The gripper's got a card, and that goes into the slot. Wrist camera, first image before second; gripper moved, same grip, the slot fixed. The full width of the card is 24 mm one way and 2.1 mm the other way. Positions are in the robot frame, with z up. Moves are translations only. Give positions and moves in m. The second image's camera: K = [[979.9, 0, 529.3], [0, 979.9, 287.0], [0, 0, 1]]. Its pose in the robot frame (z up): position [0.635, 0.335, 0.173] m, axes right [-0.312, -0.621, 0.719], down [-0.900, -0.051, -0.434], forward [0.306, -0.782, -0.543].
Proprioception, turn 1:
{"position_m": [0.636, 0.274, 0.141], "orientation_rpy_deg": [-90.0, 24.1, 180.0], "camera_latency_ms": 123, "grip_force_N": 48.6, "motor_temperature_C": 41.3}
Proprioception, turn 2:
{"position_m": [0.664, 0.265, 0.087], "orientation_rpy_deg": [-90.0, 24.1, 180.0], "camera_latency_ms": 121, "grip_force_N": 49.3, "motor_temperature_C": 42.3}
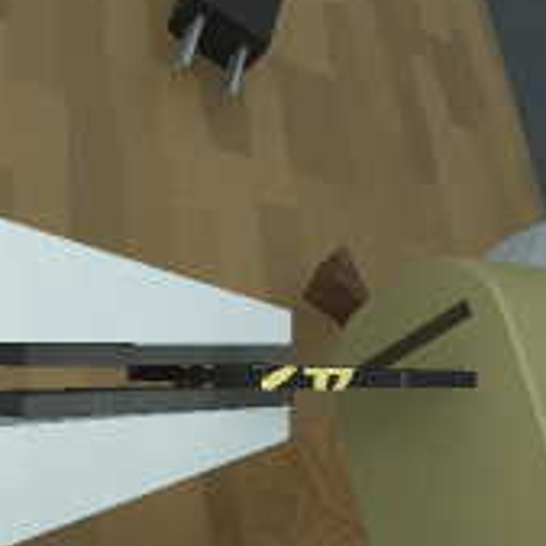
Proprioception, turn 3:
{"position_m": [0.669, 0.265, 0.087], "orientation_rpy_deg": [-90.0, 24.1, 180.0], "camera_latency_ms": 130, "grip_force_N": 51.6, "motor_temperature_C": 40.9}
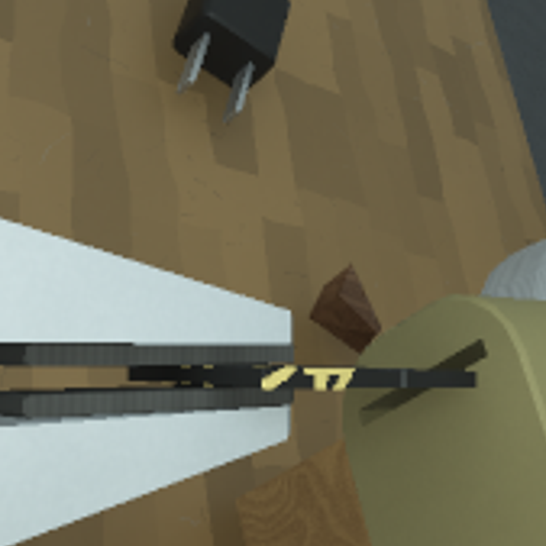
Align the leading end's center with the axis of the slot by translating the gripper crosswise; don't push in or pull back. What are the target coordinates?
[0.667, 0.265, 0.088]
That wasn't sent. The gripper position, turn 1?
[0.636, 0.274, 0.141]
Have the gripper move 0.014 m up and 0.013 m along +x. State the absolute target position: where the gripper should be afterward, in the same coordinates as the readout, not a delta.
[0.682, 0.265, 0.101]
